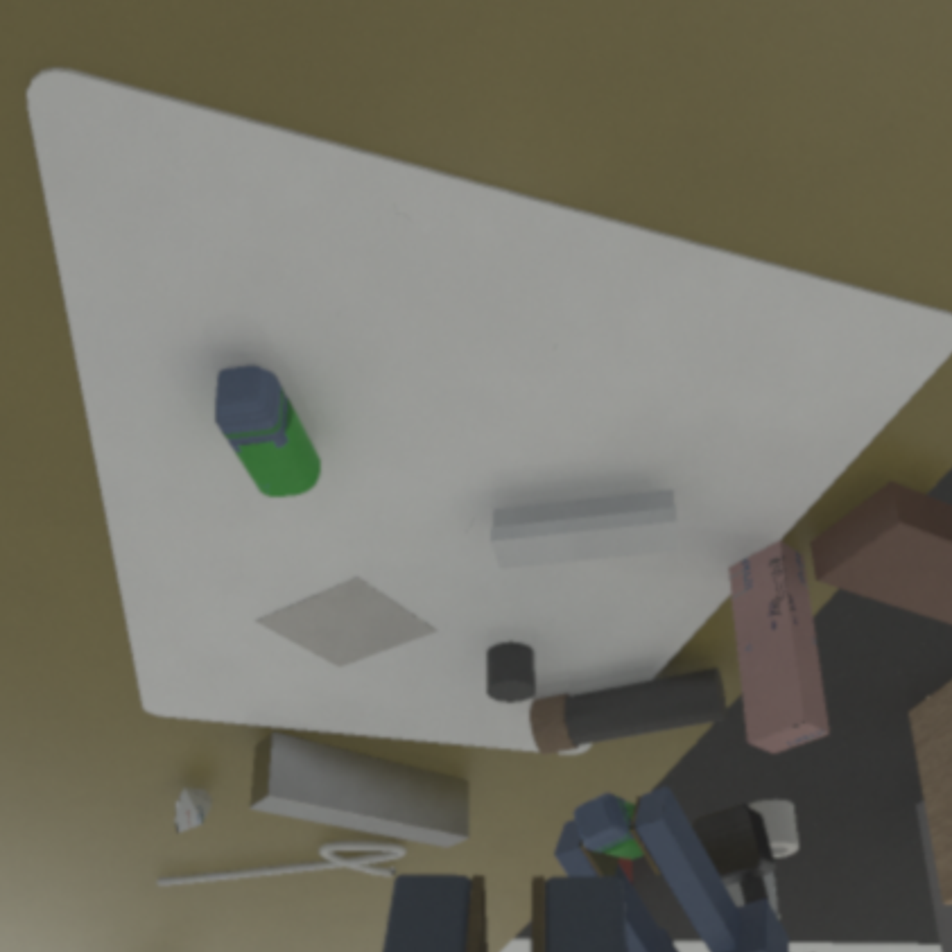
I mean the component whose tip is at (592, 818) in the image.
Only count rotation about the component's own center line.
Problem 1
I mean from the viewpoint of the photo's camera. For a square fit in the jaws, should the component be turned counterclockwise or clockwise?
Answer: clockwise
